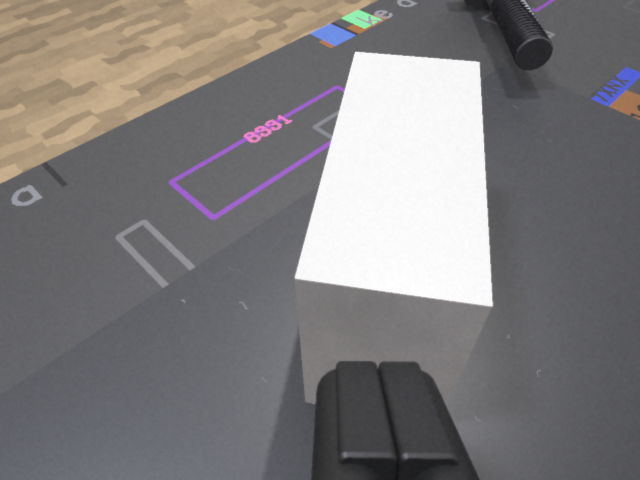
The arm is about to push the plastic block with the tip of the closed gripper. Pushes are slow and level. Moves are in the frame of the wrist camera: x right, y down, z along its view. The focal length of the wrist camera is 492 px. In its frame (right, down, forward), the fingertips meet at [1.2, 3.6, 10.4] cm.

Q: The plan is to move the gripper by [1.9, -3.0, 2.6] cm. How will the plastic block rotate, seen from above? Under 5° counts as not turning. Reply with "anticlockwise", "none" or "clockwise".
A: anticlockwise

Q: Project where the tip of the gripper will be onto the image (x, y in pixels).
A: [437, 262]

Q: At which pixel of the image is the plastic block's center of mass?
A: [394, 228]

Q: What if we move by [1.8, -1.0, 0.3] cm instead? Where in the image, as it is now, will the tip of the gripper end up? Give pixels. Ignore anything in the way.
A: [457, 358]

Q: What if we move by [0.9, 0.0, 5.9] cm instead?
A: [383, 347]
